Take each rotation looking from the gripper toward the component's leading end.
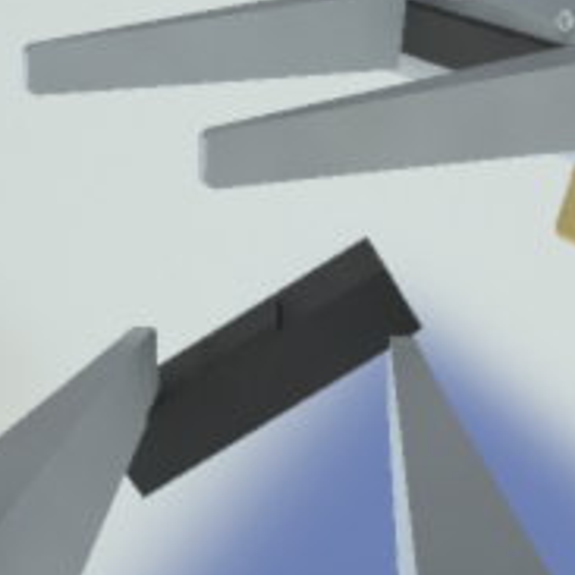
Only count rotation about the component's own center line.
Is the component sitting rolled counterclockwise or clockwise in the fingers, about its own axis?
Counterclockwise
